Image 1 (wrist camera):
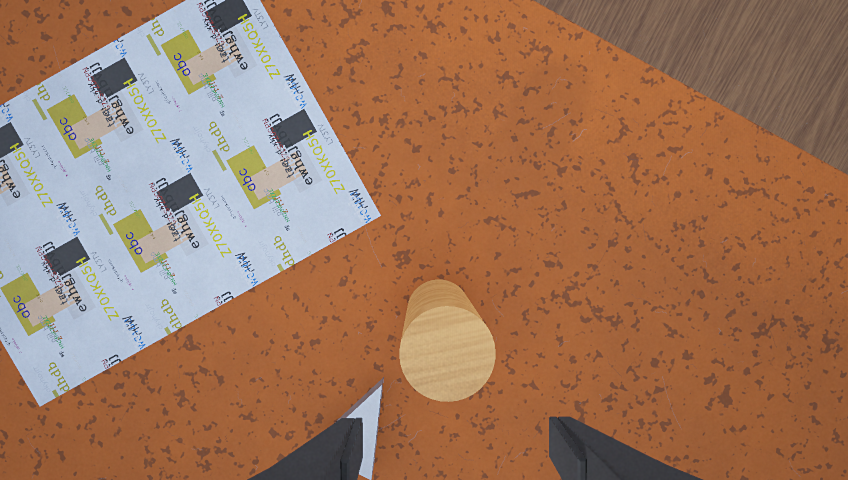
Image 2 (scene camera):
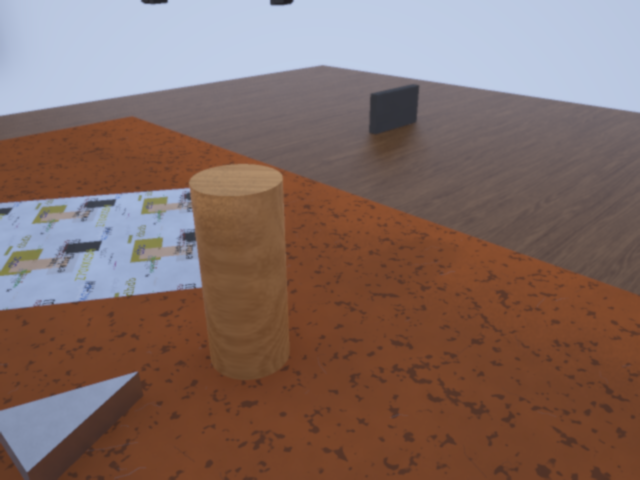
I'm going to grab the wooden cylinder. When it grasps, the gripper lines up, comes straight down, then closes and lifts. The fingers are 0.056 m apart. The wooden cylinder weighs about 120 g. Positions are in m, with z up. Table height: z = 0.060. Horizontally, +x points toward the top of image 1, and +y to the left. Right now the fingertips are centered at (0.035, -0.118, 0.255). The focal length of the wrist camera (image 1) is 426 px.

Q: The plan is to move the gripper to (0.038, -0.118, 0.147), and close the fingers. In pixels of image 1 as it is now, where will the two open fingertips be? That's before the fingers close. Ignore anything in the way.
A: (391, 337) and (492, 337)

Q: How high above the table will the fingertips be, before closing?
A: 0.087 m

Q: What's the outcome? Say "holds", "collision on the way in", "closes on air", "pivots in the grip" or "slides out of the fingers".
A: holds
